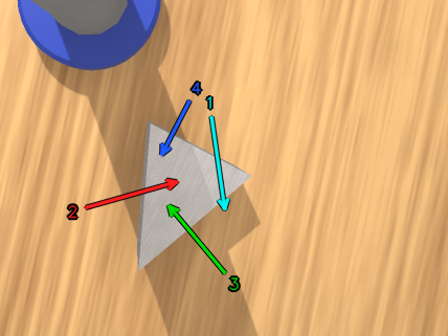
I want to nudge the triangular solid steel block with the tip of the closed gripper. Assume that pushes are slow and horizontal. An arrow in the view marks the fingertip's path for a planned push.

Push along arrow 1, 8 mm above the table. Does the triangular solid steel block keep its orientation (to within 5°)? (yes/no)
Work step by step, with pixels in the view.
The push goes from [211, 117] to [224, 208].
In the view, it goes mostly down.
The center of mass is at [176, 183].
The push's line passes right of the center of mass.
Pushing down, right of the center of mass, turns it clockwise.
Answer: no
